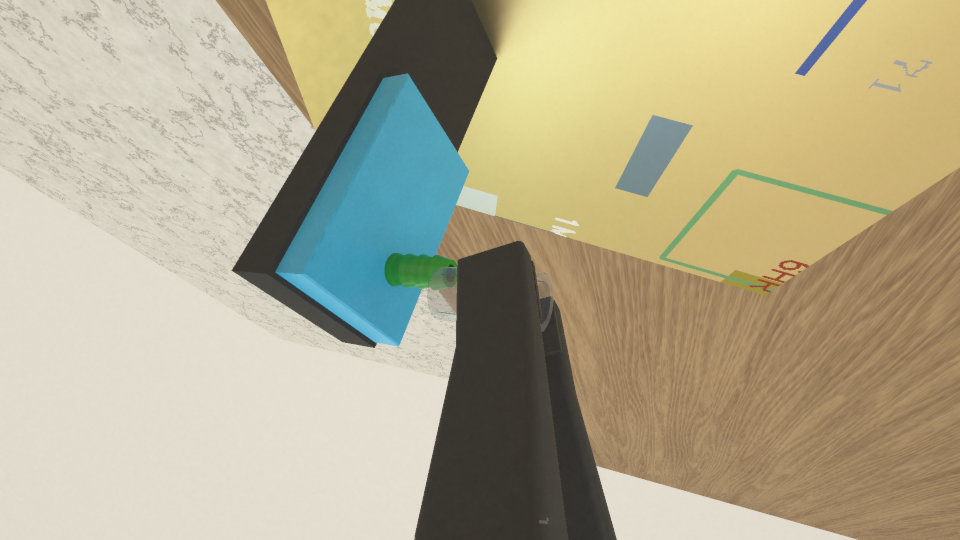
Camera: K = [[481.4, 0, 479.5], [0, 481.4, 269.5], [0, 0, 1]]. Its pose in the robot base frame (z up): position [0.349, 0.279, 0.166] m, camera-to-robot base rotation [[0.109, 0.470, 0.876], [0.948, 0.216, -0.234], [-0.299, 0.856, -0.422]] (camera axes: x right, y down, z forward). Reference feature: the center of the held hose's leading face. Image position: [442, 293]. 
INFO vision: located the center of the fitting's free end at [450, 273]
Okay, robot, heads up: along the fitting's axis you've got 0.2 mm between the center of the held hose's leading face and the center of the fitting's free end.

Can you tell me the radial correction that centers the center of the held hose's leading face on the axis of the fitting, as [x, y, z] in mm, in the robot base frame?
[0.4, 0.2, -6.3]

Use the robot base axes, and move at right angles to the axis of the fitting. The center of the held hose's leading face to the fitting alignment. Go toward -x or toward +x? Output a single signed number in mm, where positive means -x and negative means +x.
-0.4

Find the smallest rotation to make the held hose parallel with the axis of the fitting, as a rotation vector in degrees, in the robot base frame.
[0, 0, 0]

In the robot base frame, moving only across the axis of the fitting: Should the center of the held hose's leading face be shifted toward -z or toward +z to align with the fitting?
-z

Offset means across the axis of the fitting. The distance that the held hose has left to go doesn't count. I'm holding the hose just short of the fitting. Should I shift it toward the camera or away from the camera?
I should shift it away from the camera.

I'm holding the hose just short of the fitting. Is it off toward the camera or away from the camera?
It's off toward the camera.

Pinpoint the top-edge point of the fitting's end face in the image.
[451, 259]

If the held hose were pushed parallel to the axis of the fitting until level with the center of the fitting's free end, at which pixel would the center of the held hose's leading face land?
[442, 293]

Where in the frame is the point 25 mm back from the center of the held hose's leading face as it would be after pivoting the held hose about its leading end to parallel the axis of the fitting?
[529, 301]

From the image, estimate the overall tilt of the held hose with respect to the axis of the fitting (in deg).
0 degrees
